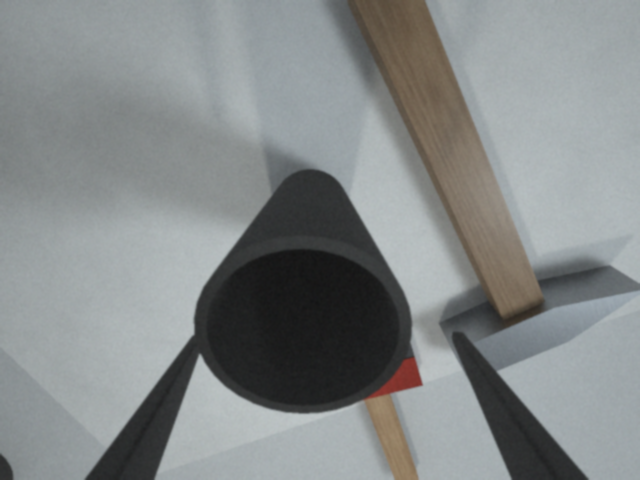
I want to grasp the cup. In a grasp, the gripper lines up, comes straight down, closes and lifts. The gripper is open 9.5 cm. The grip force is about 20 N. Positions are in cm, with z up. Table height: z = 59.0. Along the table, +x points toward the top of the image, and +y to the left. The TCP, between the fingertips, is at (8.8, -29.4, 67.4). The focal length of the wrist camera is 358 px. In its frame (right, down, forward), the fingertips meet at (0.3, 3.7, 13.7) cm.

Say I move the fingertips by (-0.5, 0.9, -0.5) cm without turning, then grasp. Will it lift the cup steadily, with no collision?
No

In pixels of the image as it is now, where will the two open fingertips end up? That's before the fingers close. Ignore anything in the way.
(187, 339) and (424, 337)

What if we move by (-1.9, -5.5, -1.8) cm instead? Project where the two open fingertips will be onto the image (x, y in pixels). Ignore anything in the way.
(342, 344) and (552, 342)
